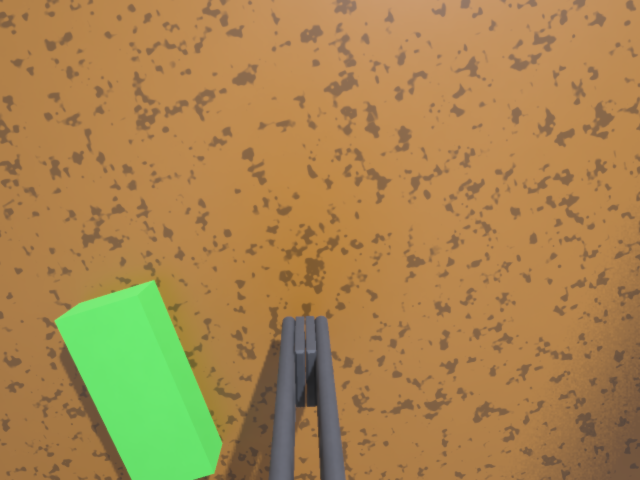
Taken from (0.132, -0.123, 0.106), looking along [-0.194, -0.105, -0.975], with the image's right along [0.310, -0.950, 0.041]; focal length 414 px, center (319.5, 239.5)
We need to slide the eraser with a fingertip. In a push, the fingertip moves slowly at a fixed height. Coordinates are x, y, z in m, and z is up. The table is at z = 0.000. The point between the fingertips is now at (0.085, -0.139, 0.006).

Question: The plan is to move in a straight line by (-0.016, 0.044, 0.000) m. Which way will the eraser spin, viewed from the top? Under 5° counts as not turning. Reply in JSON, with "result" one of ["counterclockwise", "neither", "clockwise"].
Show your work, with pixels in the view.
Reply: The push goes from (305, 341) to (122, 351).
In the view, it goes mostly left.
The center of mass is at (146, 388).
The push's line passes above the center of mass.
Pushing left, above the center of mass, turns it counterclockwise.
Answer: {"result": "counterclockwise"}
